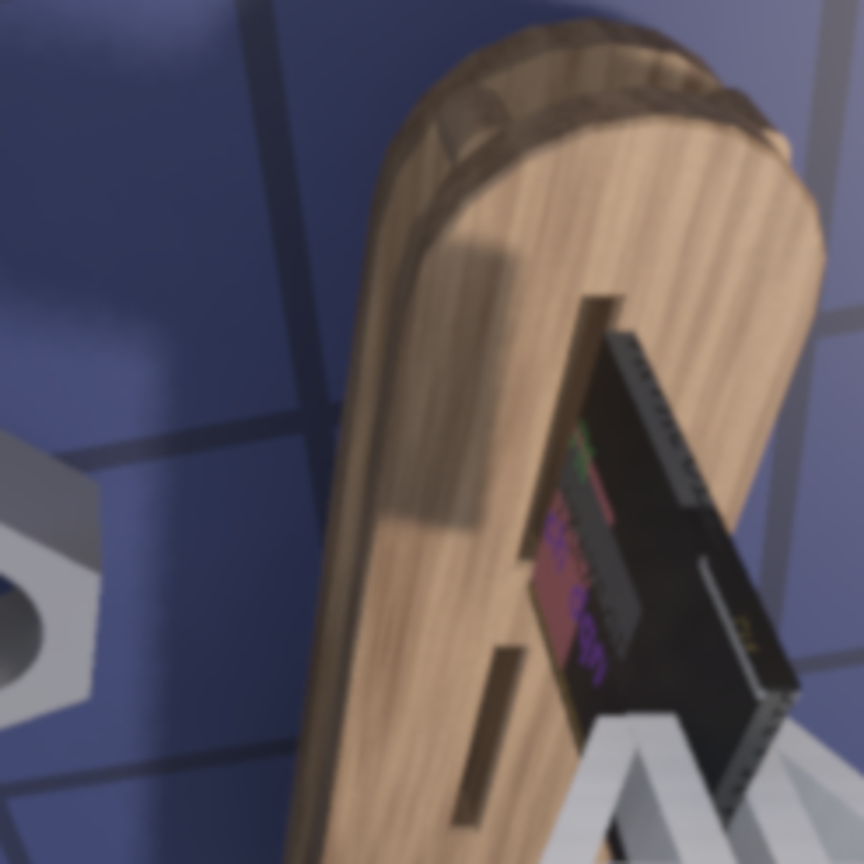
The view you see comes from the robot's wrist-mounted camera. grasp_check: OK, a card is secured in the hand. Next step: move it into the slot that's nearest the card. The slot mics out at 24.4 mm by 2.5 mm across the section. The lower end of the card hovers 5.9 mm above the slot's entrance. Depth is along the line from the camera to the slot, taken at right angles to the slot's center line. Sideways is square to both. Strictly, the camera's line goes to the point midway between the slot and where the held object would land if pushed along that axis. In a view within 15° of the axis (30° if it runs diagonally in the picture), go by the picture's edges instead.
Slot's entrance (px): x=563, y=442
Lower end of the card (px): x=576, y=468
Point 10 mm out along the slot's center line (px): x=597, y=523
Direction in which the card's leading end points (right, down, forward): [-0.03, -0.72, 0.69]
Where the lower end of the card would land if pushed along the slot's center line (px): x=556, y=422
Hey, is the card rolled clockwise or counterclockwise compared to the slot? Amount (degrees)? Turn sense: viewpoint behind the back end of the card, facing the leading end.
0°
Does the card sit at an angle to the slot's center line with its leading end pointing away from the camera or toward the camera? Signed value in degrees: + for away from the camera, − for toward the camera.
-4
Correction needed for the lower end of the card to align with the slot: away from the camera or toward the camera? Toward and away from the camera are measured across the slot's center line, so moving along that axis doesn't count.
Away
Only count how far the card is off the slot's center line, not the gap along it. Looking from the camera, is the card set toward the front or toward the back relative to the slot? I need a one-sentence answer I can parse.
It is set toward the front.
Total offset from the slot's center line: 2.1 mm
